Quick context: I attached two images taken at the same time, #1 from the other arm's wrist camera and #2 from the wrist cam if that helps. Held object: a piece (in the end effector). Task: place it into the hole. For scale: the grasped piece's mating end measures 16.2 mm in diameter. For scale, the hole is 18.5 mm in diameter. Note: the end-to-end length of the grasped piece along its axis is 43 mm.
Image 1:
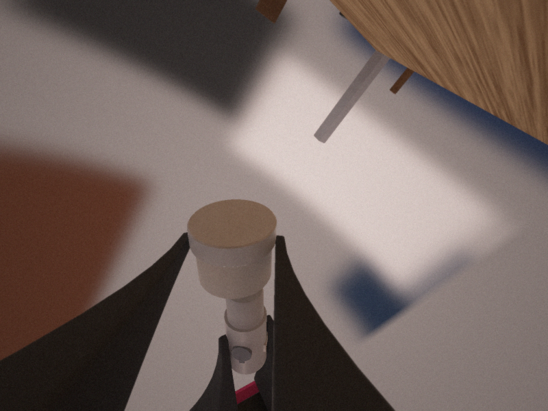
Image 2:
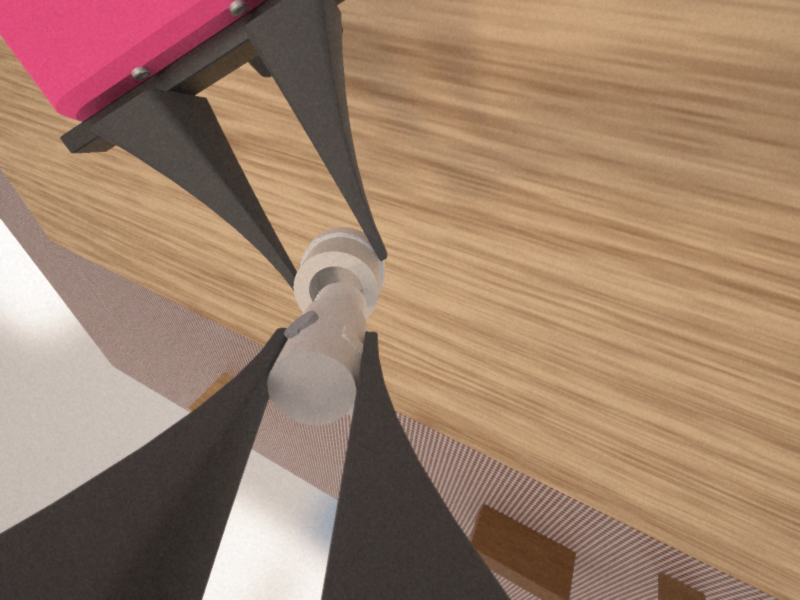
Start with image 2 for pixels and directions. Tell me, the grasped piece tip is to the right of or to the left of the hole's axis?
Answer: right
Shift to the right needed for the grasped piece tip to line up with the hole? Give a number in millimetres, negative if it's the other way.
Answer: -2.9
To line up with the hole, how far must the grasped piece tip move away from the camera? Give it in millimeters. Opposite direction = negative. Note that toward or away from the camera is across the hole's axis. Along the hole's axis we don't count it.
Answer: 1.5
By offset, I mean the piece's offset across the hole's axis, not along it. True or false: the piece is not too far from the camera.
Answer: True
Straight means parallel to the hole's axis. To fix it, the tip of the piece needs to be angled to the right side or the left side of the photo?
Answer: It needs to be angled to the left side.
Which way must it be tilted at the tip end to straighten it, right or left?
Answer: left
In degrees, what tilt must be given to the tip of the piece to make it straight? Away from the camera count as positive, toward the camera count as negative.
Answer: -2°
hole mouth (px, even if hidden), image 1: [235, 270]
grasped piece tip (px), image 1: [244, 288]
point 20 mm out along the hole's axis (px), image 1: [237, 305]
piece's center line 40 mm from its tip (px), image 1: [247, 351]
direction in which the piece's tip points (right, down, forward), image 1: [0.01, -0.91, -0.42]
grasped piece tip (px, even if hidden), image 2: [341, 305]
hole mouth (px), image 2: [336, 291]
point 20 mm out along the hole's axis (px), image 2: [326, 320]
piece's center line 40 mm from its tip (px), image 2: [314, 382]
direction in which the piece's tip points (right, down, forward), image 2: [0.02, -0.38, 0.93]
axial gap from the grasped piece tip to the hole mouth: 11.2 mm
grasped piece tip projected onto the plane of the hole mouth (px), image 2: [345, 290]
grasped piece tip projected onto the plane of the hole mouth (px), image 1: [243, 268]
